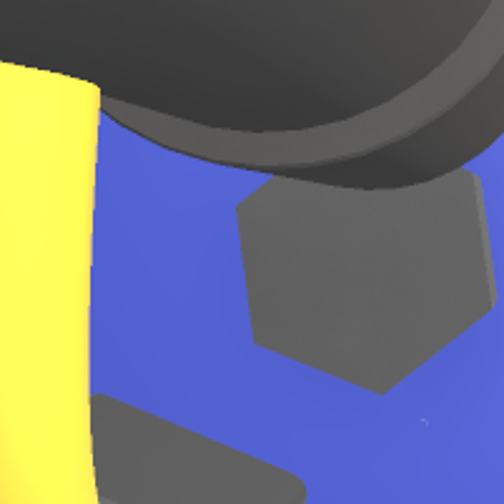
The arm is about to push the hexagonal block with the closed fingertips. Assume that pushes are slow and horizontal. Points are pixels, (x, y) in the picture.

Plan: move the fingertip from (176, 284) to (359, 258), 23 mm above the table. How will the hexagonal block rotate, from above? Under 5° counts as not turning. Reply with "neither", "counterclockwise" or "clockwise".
neither
